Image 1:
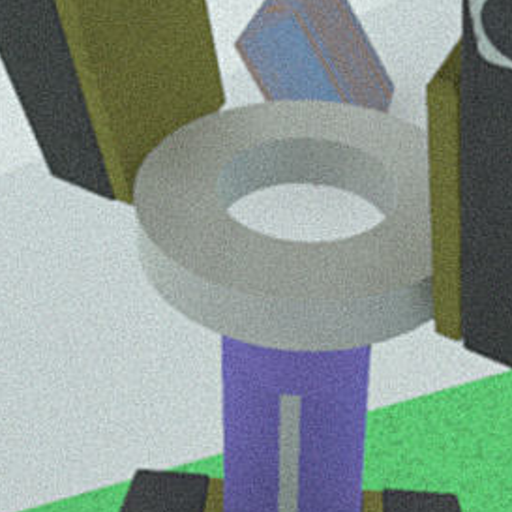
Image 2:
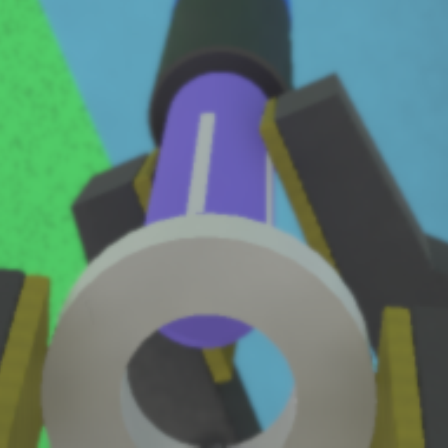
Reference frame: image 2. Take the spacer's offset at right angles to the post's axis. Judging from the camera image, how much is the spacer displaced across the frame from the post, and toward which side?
1.2 mm toward the right

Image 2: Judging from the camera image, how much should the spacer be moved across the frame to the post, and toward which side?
1.2 mm toward the left

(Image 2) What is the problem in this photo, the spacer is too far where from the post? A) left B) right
B

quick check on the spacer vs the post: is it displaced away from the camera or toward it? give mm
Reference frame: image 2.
away from the camera, 1.0 mm

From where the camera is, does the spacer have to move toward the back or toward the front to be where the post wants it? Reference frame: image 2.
front

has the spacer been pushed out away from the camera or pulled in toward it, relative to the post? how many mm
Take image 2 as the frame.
pushed out away from the camera, 1.0 mm
